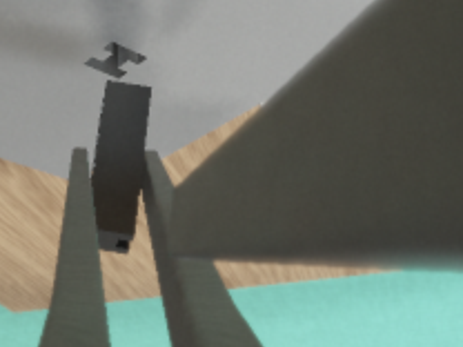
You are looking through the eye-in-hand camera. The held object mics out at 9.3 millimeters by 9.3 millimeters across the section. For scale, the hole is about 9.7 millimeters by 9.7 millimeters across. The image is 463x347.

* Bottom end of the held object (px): [126, 96]
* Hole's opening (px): [115, 60]
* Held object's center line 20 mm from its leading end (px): [115, 179]
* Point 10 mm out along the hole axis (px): [116, 100]

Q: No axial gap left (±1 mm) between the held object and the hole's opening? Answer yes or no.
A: No
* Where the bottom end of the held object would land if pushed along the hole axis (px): [125, 64]
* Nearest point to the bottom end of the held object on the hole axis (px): [116, 92]

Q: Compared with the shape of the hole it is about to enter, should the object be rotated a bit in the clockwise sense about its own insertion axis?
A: Yes

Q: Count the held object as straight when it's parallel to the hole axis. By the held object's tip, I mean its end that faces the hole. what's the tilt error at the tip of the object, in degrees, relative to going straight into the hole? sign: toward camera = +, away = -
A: -2°

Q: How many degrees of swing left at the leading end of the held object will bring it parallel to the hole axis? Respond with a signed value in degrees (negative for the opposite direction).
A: 8

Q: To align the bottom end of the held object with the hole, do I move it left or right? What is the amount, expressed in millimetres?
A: 2.0 mm left

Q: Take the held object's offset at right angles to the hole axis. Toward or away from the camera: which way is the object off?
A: Away from the camera
